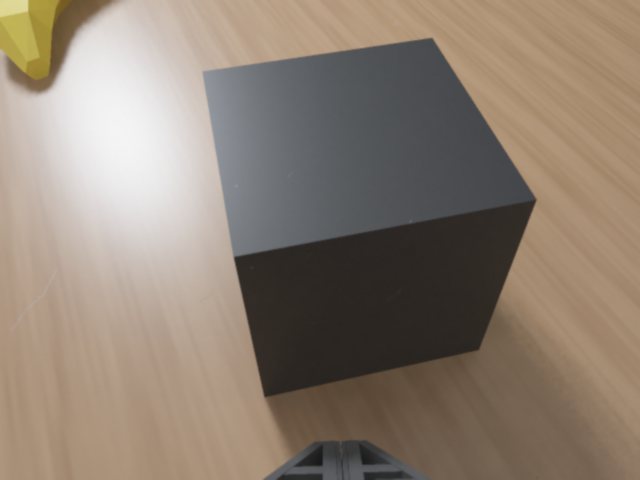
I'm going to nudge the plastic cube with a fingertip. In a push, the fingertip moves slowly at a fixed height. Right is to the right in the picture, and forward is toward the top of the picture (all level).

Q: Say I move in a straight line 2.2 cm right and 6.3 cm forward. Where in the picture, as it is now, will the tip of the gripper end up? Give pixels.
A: [419, 214]

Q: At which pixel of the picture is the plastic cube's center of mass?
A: [347, 218]

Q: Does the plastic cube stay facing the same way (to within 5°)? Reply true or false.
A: false

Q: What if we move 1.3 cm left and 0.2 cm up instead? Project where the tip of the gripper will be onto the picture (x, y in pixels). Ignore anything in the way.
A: [272, 457]
